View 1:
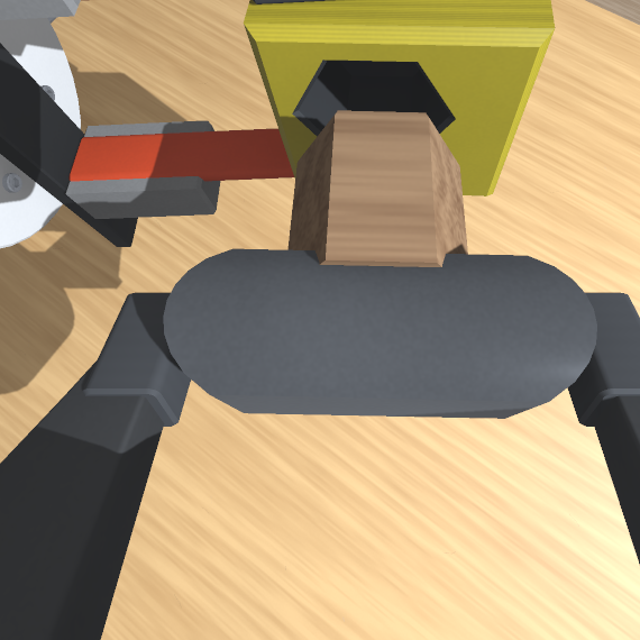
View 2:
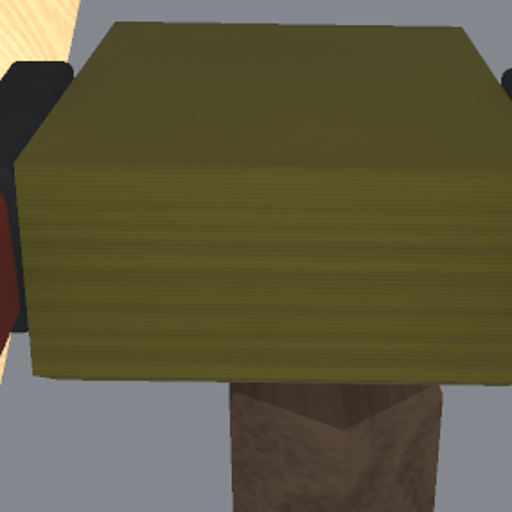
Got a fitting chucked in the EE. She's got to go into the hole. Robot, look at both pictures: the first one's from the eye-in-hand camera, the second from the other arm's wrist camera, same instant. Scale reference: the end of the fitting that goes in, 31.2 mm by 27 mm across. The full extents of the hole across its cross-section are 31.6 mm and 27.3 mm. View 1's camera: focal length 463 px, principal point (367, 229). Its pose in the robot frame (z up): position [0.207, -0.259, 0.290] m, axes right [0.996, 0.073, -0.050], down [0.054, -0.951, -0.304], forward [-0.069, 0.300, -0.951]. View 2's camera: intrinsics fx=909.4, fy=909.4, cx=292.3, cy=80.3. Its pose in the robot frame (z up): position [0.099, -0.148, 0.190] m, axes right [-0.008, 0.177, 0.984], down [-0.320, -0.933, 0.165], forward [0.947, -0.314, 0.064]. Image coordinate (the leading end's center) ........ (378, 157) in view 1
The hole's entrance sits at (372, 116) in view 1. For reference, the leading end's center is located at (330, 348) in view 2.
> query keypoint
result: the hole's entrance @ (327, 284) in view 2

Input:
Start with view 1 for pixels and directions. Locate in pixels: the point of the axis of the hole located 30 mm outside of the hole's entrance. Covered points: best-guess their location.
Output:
(360, 248)
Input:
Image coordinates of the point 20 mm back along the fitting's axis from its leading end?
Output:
(378, 251)
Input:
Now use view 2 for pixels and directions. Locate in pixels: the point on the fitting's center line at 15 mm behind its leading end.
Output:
(329, 436)
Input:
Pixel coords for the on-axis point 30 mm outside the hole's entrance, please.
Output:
(321, 475)
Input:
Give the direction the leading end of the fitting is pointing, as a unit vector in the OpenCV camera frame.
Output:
[0.00, -0.93, -0.38]
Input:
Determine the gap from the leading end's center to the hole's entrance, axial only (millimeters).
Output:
10.9
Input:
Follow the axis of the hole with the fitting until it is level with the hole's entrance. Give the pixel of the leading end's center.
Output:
(333, 276)
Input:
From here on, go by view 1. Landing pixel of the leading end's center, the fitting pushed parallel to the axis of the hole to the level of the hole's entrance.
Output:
(382, 113)
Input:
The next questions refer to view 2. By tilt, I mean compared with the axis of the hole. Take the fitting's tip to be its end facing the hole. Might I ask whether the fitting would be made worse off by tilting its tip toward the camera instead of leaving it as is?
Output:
Yes
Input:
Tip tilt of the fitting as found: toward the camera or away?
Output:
As found, the tip is tilted 4° toward the camera.
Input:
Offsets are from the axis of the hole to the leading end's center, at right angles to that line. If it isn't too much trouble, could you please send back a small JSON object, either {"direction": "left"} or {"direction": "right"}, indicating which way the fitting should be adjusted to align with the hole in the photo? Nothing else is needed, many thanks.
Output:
{"direction": "left"}
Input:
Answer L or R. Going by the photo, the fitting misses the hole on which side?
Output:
R
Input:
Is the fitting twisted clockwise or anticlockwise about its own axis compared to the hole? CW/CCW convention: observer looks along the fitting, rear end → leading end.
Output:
clockwise
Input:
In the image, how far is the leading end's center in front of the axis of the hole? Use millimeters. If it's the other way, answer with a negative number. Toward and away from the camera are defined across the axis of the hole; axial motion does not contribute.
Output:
-2.0
